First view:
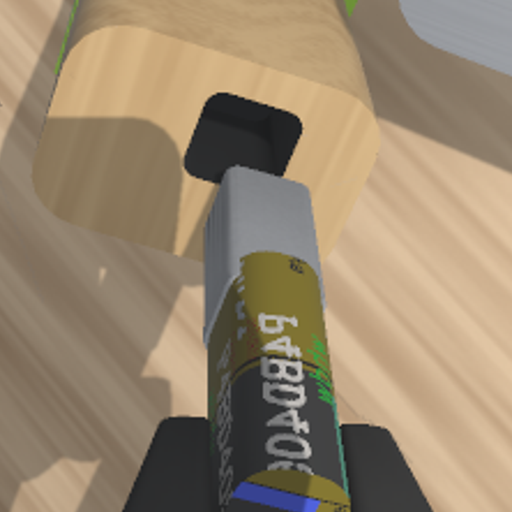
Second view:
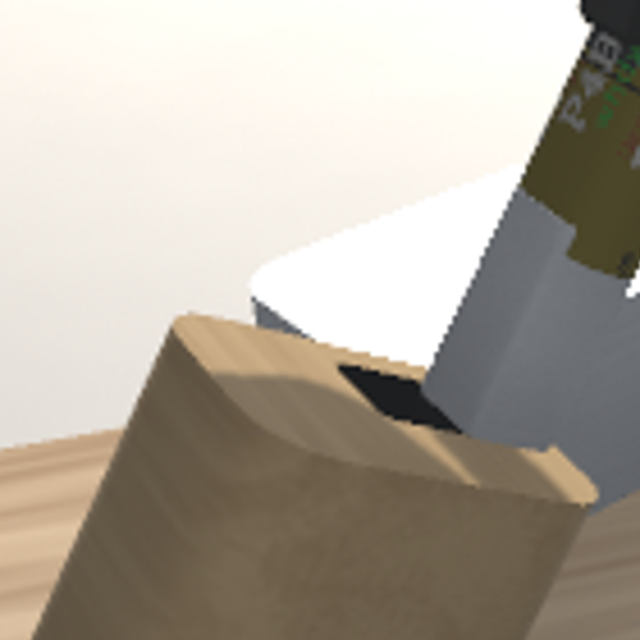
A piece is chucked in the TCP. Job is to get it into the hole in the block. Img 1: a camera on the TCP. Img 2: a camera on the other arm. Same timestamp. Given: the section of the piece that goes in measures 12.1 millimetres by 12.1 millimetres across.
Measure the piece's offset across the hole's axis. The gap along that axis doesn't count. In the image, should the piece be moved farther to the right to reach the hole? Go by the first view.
No
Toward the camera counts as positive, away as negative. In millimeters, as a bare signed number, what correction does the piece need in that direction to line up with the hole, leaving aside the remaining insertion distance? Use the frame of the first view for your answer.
8.7
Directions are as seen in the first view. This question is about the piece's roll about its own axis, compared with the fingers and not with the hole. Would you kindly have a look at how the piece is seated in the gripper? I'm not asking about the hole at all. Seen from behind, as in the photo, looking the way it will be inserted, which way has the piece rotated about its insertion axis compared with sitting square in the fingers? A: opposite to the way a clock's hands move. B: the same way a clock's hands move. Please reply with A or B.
B
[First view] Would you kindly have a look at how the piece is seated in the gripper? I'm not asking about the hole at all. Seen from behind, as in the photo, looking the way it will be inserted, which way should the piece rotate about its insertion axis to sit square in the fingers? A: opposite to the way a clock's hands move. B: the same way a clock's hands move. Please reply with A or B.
A
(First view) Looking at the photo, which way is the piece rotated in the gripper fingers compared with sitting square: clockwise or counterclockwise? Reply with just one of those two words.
clockwise
